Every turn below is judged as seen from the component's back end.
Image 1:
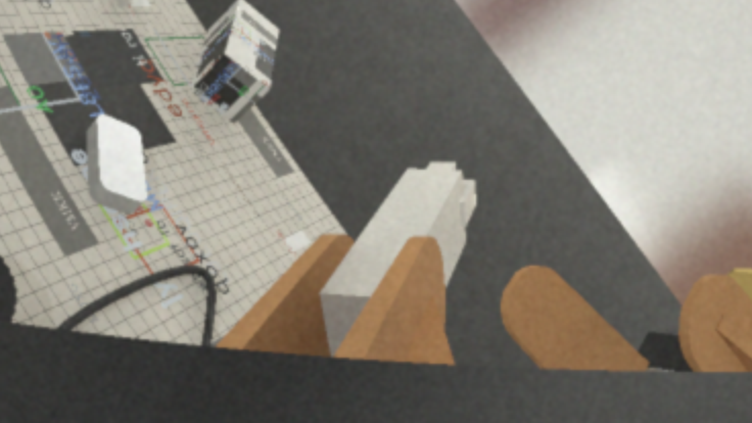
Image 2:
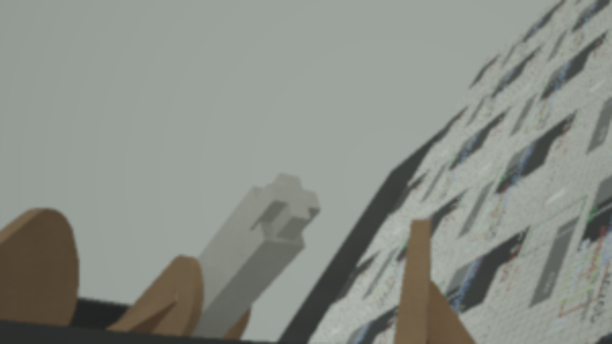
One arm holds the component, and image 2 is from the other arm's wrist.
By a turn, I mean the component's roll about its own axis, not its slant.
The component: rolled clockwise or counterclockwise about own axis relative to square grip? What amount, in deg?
1° clockwise
